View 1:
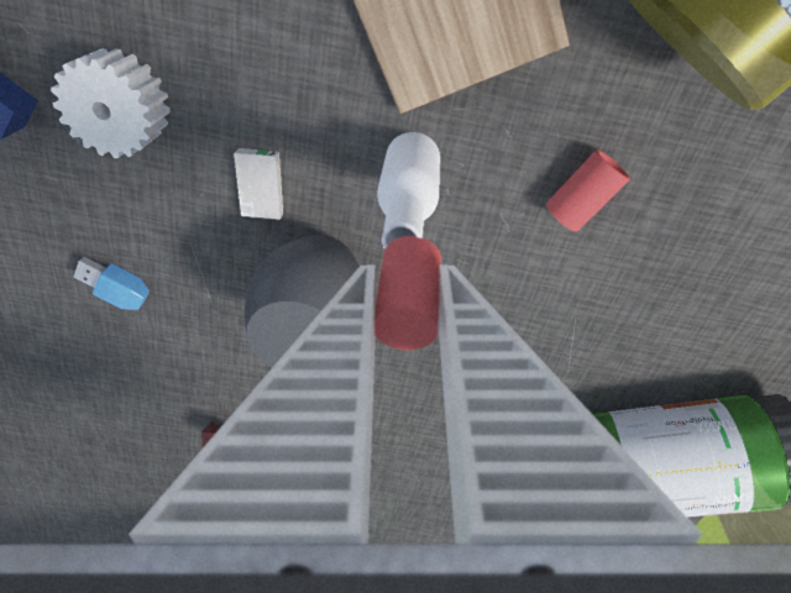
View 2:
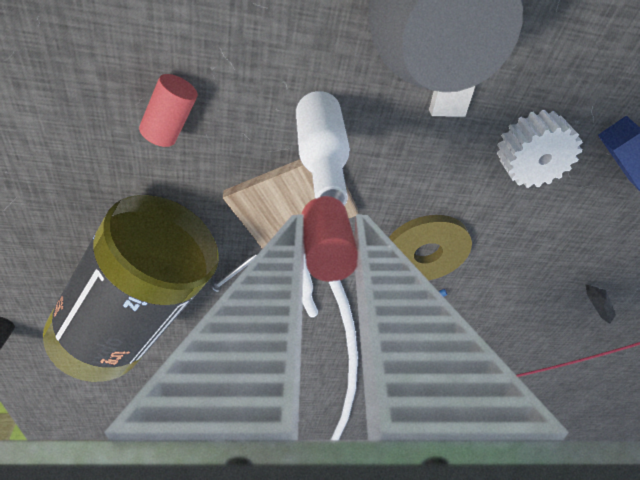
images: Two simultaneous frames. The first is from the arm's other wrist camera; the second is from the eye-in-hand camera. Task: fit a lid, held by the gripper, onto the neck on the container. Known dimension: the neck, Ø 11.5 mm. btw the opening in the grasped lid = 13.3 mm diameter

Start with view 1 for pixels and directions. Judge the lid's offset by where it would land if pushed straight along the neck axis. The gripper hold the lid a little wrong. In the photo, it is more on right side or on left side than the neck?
Right side
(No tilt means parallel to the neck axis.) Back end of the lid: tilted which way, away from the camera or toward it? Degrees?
Away from the camera, 11°
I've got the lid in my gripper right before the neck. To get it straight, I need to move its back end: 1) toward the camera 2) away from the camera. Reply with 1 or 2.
1
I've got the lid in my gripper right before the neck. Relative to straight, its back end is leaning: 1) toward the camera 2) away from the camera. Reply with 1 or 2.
2
